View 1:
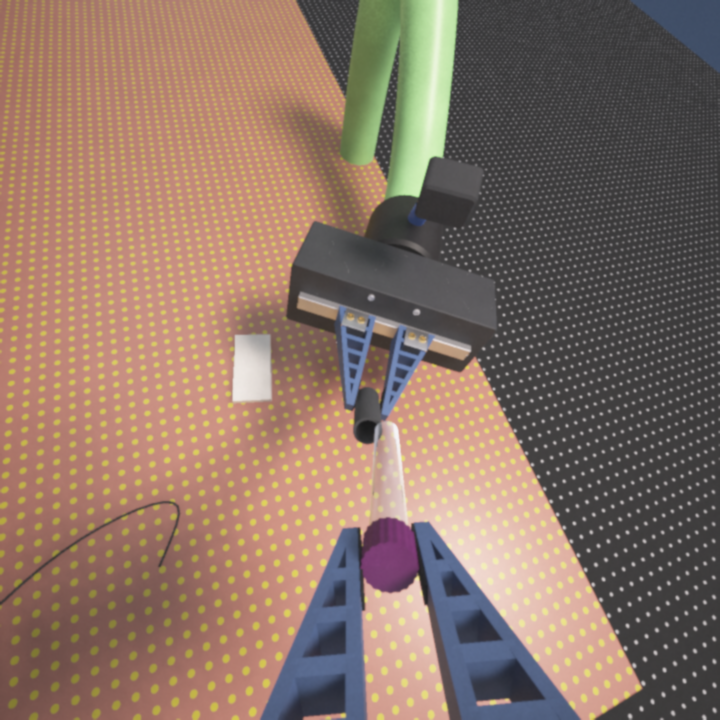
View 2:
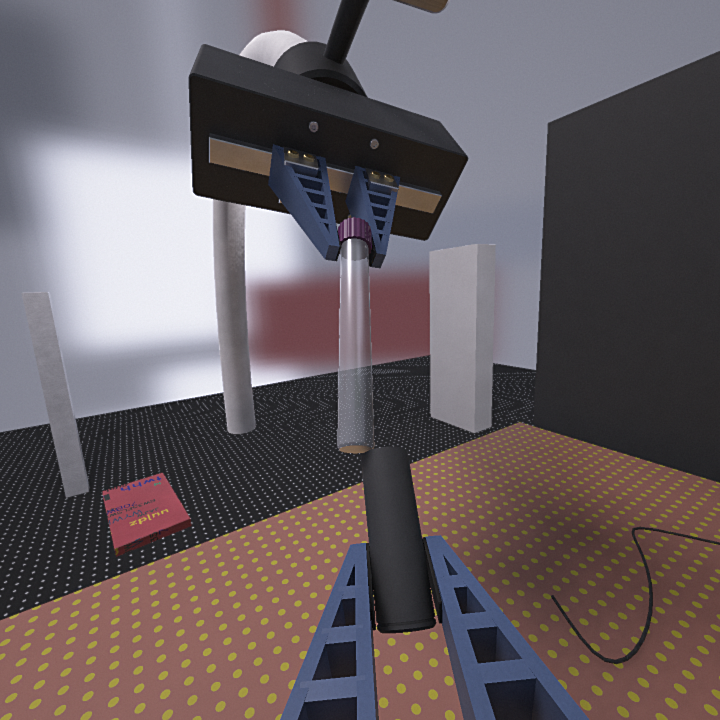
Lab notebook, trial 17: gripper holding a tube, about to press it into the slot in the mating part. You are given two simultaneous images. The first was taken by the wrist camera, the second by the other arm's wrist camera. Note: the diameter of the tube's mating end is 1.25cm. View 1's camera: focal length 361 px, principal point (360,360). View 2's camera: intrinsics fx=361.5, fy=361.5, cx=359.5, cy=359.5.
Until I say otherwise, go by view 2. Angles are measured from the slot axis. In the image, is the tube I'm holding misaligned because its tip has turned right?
No

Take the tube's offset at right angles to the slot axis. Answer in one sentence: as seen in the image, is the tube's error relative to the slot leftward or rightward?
Its error is leftward.

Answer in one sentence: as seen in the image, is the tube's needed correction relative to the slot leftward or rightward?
Its needed correction is rightward.

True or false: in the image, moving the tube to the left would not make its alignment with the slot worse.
False

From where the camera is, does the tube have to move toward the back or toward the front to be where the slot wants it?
back

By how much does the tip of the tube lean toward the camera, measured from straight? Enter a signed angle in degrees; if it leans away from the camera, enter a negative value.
-5°

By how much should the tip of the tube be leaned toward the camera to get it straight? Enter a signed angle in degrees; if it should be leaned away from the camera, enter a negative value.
5°

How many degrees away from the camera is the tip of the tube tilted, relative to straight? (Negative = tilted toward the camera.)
5°
